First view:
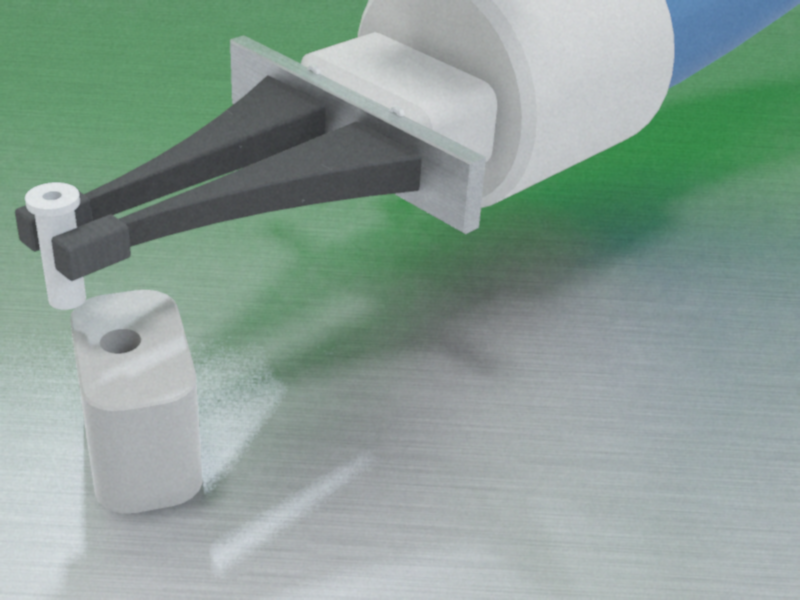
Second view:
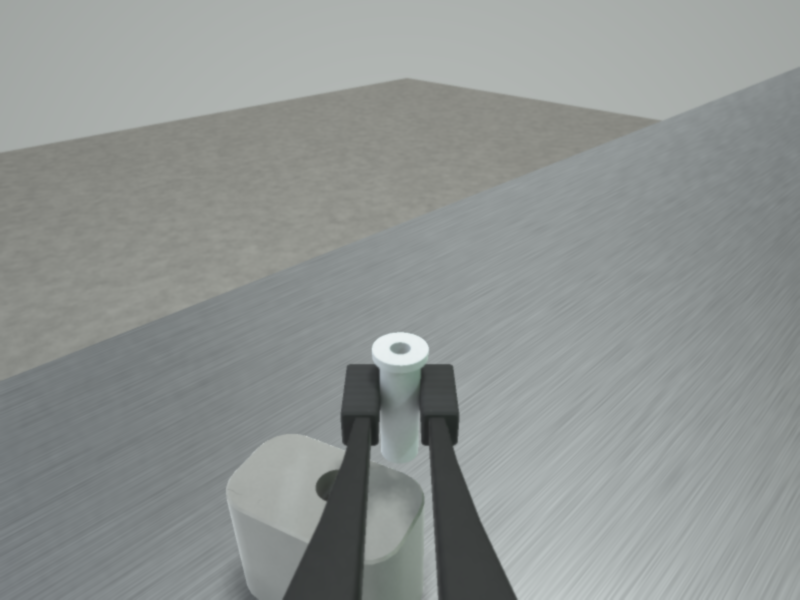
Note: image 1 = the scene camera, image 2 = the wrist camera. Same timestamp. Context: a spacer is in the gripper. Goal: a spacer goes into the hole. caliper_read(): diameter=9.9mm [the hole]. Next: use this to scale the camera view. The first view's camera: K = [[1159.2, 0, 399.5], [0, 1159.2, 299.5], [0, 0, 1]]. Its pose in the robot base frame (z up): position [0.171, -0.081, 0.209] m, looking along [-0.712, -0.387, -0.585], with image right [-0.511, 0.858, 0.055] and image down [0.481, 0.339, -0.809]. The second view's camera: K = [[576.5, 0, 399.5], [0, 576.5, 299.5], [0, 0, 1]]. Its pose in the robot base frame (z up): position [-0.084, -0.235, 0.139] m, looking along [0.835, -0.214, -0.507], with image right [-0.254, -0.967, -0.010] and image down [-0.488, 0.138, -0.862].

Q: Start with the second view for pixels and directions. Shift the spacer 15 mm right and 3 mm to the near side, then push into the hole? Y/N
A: No. That move goes the wrong way. Shift the spacer 15 mm left and 3 mm to the near side. Then push it straight in.
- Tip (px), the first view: (67, 299)
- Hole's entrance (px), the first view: (120, 341)
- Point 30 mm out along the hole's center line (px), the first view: (109, 236)
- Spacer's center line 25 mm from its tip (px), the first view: (54, 210)
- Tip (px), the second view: (399, 449)
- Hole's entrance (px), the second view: (336, 485)
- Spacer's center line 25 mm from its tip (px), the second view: (400, 363)
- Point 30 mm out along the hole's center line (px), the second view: (327, 383)
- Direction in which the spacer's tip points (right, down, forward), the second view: [-0.01, 0.86, 0.51]
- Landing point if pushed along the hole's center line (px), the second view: (399, 469)
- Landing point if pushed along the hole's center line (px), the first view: (70, 320)

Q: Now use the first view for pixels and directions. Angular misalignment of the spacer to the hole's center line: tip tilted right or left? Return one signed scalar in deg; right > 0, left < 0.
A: 0

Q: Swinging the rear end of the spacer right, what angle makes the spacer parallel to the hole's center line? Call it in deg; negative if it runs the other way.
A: 0

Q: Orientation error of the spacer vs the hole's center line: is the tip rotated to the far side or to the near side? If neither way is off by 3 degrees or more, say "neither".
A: neither

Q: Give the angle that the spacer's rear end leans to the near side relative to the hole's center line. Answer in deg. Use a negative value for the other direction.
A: -1
